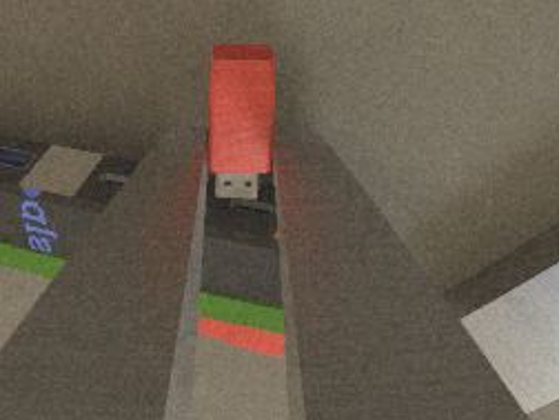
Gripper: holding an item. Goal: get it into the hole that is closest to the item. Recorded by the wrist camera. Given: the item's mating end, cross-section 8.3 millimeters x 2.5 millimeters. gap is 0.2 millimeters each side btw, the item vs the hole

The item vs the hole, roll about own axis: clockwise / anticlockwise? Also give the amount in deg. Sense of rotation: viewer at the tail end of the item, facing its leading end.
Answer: anticlockwise, 17°
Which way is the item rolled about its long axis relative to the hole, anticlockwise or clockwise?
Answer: anticlockwise
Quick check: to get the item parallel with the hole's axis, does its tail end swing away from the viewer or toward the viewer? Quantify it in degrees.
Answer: toward, 7°
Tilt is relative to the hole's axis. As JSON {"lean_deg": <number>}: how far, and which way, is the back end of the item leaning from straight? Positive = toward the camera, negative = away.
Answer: {"lean_deg": -7}
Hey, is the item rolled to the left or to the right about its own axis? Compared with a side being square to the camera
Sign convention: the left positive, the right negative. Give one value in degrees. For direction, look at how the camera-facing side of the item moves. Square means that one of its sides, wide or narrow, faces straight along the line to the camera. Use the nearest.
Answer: -2
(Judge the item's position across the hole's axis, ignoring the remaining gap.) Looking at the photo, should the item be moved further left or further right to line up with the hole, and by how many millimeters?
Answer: Further right, 2.8 mm
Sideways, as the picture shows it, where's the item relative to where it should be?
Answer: Too far left
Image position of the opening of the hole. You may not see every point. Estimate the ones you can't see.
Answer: [252, 205]
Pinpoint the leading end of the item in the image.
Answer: [237, 195]
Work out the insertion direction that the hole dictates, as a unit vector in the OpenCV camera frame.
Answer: [0.06, 0.87, 0.49]
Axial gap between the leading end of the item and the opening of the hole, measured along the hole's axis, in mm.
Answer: 2.5 mm
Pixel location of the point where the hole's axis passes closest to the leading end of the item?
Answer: [252, 194]
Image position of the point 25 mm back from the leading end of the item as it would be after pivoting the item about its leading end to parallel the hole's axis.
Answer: [237, 77]
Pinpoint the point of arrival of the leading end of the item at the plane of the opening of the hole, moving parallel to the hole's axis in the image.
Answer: [237, 206]
